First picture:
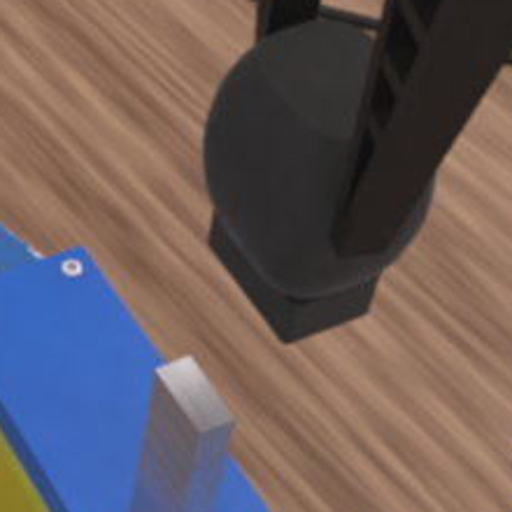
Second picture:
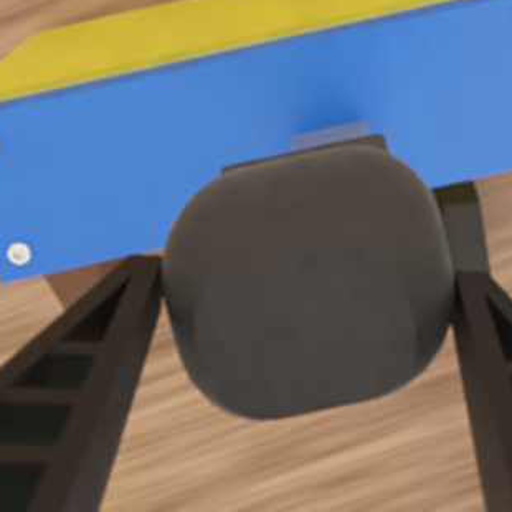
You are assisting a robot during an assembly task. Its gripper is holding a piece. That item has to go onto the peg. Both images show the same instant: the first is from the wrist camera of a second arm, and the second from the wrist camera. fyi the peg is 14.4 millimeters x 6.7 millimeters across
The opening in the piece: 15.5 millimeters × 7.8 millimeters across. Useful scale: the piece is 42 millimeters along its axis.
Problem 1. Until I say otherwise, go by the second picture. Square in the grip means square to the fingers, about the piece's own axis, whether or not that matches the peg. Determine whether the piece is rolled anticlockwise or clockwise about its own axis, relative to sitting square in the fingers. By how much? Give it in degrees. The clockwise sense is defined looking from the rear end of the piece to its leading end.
15.8° anticlockwise

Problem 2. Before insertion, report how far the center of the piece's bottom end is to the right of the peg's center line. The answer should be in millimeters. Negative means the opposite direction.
-2.8

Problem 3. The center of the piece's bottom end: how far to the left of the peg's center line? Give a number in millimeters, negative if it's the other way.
2.8

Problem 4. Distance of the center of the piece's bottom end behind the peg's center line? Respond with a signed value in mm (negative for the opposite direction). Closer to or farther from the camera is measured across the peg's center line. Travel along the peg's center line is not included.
-12.3
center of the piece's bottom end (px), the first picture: (286, 277)
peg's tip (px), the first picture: (194, 393)
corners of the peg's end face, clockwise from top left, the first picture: (155, 369), (189, 355), (235, 419), (200, 433)
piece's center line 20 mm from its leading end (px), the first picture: (309, 188)
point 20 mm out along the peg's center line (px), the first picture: (211, 316)
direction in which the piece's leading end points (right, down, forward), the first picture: [0.00, 0.63, 0.78]
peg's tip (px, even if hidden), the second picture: (331, 225)
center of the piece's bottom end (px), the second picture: (313, 201)
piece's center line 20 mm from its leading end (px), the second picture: (310, 256)
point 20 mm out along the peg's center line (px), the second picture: (330, 275)
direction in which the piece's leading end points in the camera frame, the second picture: [-0.03, -0.20, 0.98]
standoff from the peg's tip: 23.6 mm
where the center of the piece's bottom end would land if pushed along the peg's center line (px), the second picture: (316, 151)
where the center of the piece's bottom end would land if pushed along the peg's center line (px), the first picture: (262, 370)

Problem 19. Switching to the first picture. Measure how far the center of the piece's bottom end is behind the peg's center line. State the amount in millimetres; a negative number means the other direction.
8.0

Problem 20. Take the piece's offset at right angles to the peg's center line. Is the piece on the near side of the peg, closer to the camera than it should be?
No
